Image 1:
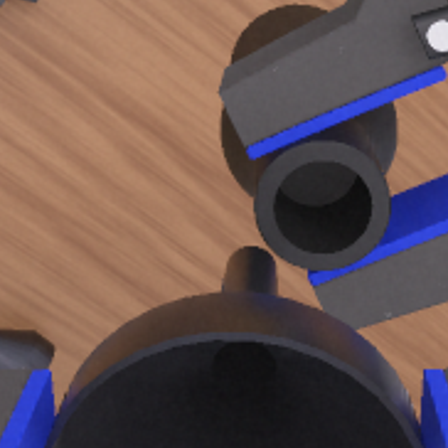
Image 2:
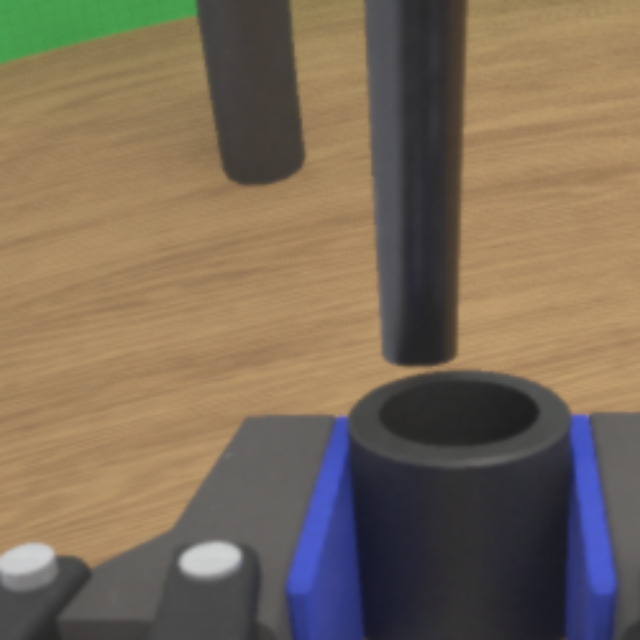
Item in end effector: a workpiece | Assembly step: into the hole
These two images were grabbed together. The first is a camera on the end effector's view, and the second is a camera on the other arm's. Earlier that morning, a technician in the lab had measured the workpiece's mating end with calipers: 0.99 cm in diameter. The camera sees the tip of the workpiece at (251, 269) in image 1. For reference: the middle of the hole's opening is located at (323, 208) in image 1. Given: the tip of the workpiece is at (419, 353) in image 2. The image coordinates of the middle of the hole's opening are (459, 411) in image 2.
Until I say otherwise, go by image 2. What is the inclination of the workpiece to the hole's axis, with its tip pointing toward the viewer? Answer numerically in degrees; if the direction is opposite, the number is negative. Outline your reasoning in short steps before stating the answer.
If it were straight, the workpiece would be seen about 68° from end-on
It's seen about 69° from end-on
Its rear end leans 69 - 68 = 1° away from the viewer, so its tip points toward the viewer
Answer: 1
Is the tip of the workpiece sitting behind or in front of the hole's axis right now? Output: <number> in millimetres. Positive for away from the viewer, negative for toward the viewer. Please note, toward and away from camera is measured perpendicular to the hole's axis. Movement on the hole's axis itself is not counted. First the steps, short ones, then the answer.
Image 2: tip at (419, 353), hole at (459, 411)
Image 1: tip at (251, 269), hole at (323, 208)
Let g be the gap along the axis, d the offset away from image 2's camera, and s the offset to the right in image 2
s ≈ -3.7 mm
In image 2 it looks 6.1 mm out along the axis: 0.91 g + 0.41 d + 0.01 s = 6.1
In image 1 it looks -12.5 mm across the axis (right is positive): -0.95 d - 0.3 s = -12.5
Solving: g = 0.3 mm, d = 14.3 mm
Answer: 14.3
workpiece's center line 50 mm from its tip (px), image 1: (240, 419)
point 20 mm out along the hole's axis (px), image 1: (330, 251)
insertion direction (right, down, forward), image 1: [-0.02, -0.53, 0.85]
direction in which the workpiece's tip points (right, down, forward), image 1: [0.00, -0.53, 0.85]
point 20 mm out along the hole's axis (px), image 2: (455, 201)
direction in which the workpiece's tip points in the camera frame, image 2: [-0.02, 0.86, 0.50]
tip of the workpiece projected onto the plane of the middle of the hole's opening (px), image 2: (419, 355)
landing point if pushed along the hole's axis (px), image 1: (251, 269)
